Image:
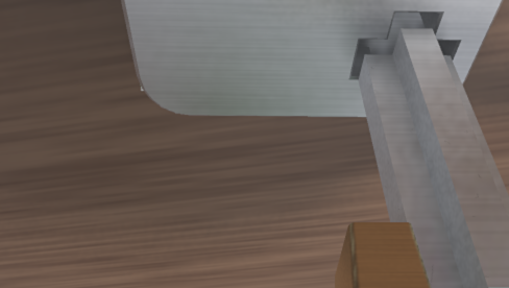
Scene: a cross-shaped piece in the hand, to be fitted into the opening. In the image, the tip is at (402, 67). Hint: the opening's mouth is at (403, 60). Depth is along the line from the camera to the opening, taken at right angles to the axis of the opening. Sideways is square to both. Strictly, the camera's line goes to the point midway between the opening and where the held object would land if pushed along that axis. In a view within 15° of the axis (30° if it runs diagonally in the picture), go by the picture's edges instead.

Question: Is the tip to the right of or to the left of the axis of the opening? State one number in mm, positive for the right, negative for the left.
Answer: 0
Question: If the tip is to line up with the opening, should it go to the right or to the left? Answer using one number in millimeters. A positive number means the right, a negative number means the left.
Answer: 0
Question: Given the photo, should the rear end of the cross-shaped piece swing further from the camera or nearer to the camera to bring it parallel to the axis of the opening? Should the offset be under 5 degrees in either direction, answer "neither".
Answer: neither
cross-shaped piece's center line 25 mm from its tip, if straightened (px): (429, 151)
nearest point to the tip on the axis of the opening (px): (404, 64)
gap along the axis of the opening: 1 mm
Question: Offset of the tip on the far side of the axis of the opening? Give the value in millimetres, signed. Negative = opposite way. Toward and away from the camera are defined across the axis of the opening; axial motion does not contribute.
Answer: 0
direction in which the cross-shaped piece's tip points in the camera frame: [-0.02, -0.83, 0.55]
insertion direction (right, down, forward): [-0.02, -0.83, 0.56]
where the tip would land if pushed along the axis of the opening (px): (401, 63)
